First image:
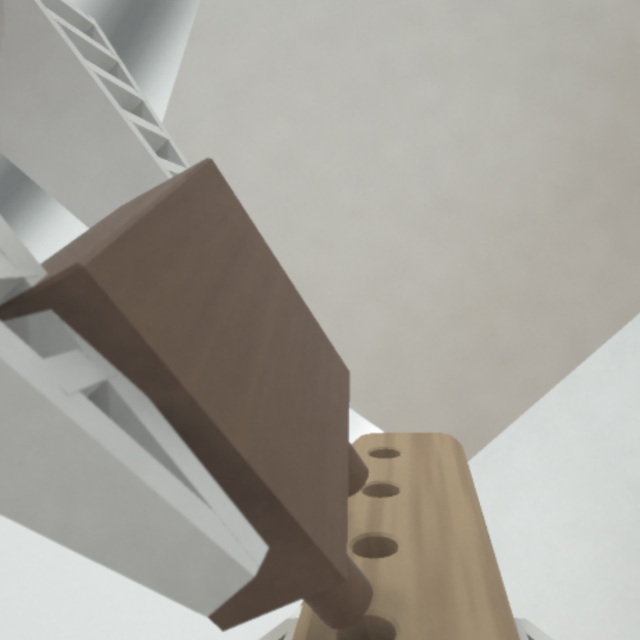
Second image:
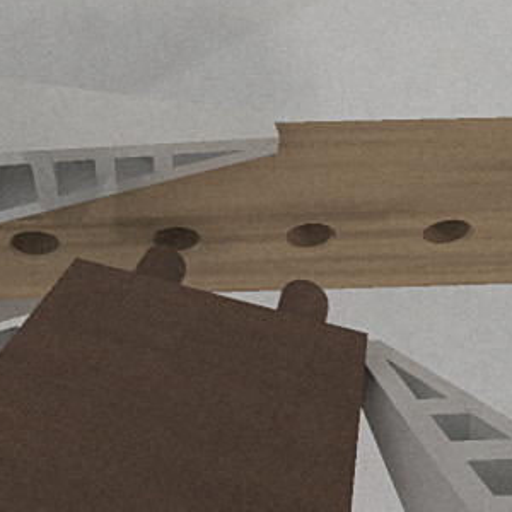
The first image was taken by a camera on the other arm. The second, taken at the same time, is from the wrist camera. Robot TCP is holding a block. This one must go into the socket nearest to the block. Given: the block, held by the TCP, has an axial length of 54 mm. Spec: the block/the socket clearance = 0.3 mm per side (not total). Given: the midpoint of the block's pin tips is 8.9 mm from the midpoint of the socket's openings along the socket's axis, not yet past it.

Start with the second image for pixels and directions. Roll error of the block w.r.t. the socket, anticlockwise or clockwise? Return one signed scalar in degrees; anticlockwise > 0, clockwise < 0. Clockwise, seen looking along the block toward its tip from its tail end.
0
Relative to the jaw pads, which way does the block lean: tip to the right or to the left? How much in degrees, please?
19° right
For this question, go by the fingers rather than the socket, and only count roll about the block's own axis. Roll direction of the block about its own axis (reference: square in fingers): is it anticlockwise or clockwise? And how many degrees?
5° clockwise
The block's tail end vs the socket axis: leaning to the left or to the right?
left
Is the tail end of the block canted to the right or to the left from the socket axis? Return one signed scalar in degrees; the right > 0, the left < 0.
-16
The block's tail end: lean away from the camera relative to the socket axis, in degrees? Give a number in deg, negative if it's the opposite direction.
-29
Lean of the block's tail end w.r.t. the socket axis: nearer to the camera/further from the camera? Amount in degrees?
29° nearer
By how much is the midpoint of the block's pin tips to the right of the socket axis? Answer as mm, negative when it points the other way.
-2.2
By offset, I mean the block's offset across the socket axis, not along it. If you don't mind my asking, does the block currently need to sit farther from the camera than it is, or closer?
farther
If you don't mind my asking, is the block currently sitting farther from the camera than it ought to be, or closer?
closer
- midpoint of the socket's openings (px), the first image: (371, 582)
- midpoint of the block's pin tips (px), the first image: (350, 536)
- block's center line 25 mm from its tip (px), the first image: (256, 417)
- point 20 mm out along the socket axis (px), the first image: (370, 460)
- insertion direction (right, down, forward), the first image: [0.00, 0.99, 0.16]
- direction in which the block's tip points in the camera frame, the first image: [0.44, 0.77, 0.46]
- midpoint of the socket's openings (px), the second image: (242, 239)
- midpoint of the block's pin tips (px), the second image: (233, 280)
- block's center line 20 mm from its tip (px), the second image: (197, 366)
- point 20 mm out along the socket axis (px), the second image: (254, 358)
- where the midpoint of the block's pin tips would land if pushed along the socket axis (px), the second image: (229, 231)
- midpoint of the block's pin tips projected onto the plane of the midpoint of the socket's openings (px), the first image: (351, 591)
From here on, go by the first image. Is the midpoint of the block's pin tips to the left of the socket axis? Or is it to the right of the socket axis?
left
